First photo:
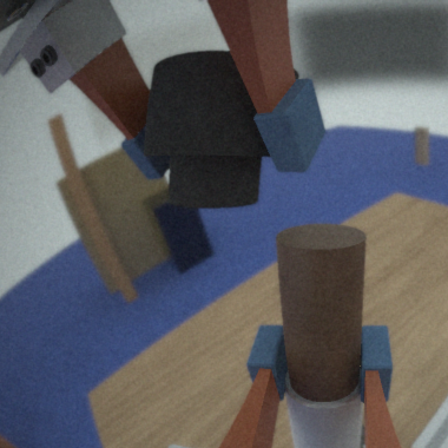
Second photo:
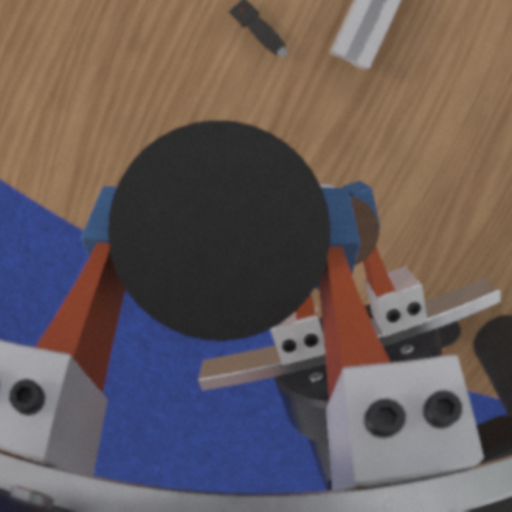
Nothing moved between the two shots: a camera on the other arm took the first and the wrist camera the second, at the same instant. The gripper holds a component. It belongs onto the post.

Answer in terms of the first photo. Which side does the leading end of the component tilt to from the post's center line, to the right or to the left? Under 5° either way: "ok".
Left
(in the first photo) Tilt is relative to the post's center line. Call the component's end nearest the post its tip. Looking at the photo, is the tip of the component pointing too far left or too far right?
It's pointing too far left.
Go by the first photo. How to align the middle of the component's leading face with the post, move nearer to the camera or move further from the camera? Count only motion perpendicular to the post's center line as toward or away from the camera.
Nearer
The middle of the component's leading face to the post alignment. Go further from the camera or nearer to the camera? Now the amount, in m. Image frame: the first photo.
0.0197 m nearer
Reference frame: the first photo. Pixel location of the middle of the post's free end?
(321, 234)
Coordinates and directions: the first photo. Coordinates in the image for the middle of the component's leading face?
(213, 200)
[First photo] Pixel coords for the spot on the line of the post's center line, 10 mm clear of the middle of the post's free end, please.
(321, 187)
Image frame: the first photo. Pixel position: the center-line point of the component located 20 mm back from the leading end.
(219, 123)
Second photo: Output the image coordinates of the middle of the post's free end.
(344, 232)
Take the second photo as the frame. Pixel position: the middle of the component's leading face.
(221, 223)
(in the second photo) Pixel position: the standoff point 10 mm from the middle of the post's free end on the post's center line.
(352, 238)
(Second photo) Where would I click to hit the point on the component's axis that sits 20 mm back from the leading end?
(219, 227)
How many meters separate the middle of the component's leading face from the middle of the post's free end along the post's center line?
0.0058 m
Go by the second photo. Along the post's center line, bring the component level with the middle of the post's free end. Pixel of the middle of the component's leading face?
(223, 220)
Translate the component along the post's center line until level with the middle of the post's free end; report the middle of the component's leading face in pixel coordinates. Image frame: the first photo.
(215, 222)
